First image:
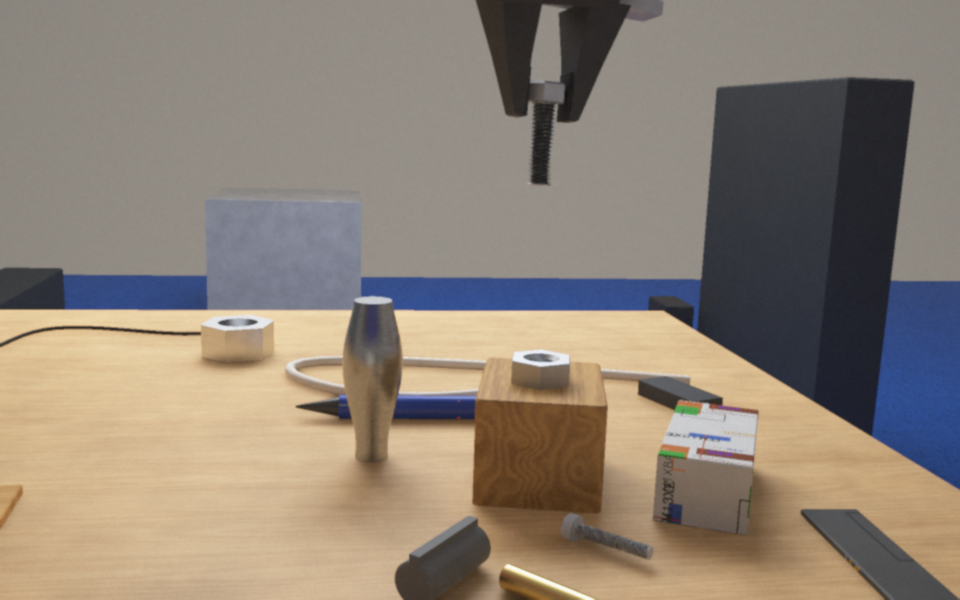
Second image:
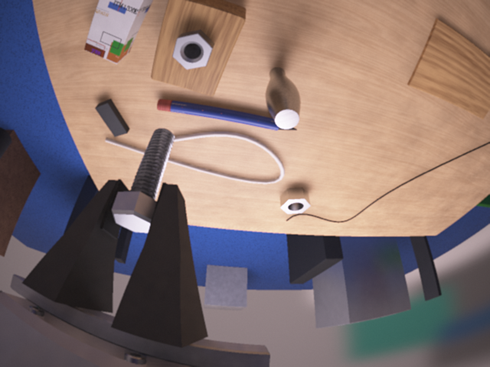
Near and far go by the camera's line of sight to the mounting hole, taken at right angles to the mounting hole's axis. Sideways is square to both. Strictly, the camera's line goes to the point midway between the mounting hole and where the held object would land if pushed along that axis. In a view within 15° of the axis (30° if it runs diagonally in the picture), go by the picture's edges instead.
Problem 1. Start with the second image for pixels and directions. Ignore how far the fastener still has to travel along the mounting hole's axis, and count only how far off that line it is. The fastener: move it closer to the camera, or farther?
Closer

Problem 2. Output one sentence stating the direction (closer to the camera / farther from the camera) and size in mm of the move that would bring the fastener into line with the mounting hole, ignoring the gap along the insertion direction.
Move it 9.5 mm closer to the camera.

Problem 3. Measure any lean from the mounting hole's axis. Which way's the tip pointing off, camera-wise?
Toward the camera.

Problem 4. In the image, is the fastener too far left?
No

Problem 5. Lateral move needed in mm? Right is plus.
-6.0 mm

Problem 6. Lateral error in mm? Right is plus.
6.0 mm
